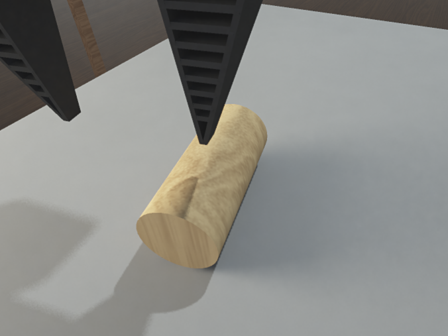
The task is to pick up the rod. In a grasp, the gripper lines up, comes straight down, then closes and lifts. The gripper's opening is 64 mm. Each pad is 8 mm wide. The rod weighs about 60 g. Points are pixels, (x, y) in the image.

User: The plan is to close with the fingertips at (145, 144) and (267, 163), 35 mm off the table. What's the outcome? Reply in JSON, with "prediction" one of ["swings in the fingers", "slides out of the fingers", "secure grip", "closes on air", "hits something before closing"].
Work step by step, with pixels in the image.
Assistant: Way in: clear.
The fingers overlap it by 3 mm from their tips.
They meet a corner or a slope.
That's too steep for friction to hold.
Answer: {"prediction": "slides out of the fingers"}
